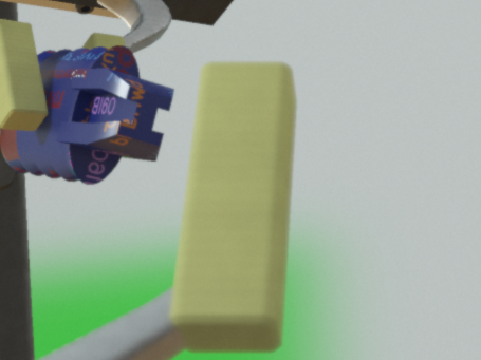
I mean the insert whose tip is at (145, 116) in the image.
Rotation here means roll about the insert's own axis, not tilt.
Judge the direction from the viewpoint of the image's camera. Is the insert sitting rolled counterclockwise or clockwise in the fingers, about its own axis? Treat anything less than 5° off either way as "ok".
clockwise

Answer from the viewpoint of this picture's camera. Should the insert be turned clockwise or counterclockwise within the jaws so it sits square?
counterclockwise

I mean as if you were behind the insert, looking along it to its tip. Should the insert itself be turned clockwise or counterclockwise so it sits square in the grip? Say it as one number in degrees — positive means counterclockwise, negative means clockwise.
-10

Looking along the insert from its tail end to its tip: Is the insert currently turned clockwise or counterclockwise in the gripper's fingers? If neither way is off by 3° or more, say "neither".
counterclockwise
